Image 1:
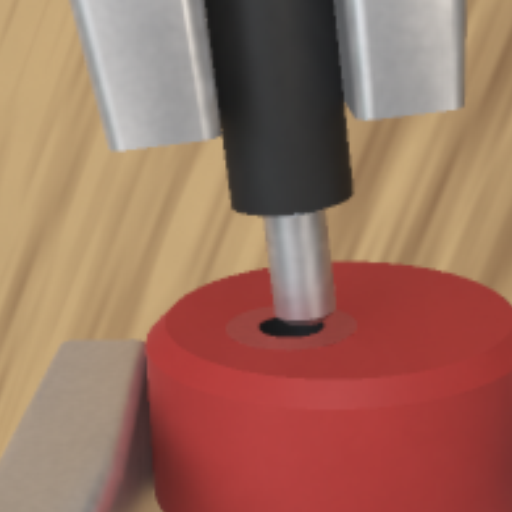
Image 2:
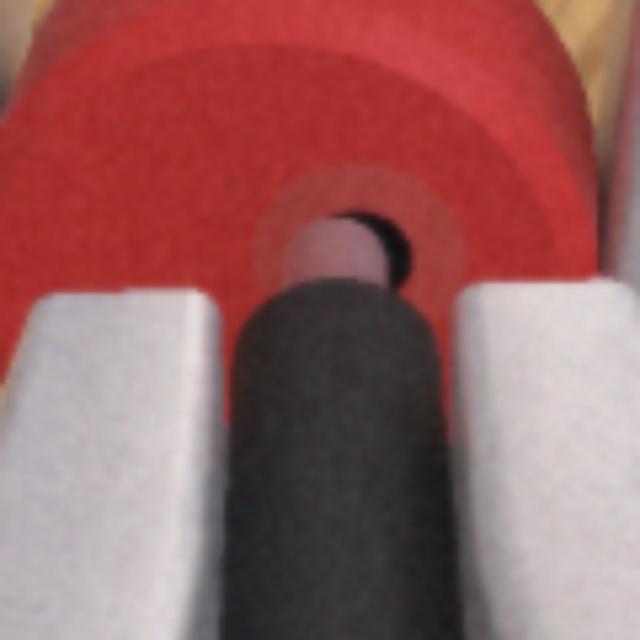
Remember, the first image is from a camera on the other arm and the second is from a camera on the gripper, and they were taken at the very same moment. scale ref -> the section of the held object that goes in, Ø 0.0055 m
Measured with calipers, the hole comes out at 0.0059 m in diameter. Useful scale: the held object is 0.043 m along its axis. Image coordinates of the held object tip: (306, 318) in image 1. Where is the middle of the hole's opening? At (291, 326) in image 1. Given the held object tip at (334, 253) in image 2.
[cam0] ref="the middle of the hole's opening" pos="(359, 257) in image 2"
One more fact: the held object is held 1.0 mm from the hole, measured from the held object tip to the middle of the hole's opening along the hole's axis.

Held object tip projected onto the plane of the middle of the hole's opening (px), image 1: (306, 328)
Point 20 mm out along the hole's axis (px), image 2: (330, 471)
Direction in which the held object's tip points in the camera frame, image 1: [0.10, 0.96, 0.27]
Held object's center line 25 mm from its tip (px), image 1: (273, 37)
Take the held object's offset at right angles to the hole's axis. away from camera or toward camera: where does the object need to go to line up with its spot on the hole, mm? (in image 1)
away from camera, 0.7 mm
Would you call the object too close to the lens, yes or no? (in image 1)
Yes
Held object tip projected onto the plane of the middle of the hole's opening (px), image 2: (335, 244)
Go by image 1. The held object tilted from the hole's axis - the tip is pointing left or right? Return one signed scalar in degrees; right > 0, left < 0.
5.2
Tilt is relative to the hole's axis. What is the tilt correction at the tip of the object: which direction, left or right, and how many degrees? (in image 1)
Left, 5.2°
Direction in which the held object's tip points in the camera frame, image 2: [-0.03, -0.46, 0.89]
